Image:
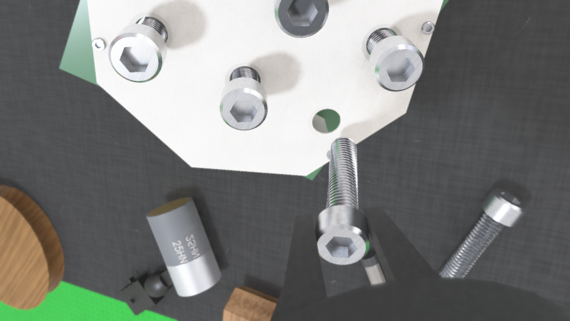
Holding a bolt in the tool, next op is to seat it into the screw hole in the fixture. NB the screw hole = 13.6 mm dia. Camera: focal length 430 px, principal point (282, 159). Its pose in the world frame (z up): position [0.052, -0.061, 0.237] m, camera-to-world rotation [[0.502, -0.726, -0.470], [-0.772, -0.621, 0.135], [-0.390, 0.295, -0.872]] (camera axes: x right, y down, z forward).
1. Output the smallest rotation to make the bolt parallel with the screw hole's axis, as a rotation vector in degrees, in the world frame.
[10, 3, 2]
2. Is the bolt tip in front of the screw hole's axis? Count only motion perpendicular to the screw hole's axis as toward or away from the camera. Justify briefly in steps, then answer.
Tip at (343, 147), screw hole at (326, 122)
Gap along the axis ≈ 9.7 mm
Pushed straight in, it lands at (340, 136)
Its miss has a component of 16.9 px away from the viewer
Scale that way ≈ 1.79 px/mm
Offset = 16.9 / 1.79 = 9.4 mm
Final answer: No
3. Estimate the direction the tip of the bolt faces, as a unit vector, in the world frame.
[0.07, 0.35, -0.94]
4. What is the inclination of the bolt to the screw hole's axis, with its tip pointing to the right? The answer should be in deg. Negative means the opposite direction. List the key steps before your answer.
Tip at (343, 147)
50 mm back along its center line: (341, 218)
If it were straight, that would be at (366, 221)
The difference has a component of 22.7 px to the left
At about 2.76 px/mm, that's 22.7 / 2.76 = 8.2 mm
Its back end leans asin(8.2 / 50) = 9° that way, so its tip points to the right
Final answer: 9
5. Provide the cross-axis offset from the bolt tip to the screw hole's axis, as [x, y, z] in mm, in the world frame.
[3.2, 8.5, 5.0]
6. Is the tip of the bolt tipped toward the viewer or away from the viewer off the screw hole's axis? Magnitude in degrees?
Away, 5°
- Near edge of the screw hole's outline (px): (323, 110)
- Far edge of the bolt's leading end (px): (346, 157)
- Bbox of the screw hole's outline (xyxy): [312, 109, 341, 134]
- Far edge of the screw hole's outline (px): (330, 134)
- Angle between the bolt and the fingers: 13°
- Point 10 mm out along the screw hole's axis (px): (329, 133)
